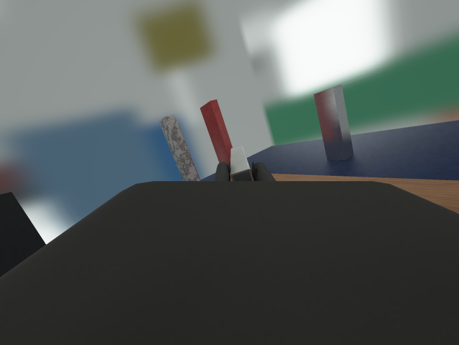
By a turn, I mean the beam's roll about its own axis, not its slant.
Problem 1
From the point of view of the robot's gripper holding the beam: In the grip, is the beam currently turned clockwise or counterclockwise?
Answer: counterclockwise
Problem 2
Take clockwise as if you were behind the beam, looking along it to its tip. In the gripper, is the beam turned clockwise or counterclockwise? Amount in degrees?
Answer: counterclockwise, 19 degrees
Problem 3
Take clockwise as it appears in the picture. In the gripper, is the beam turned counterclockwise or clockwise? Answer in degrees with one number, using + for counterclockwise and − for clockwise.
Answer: 19
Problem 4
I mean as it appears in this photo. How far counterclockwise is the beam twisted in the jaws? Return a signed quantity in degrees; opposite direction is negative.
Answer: 19
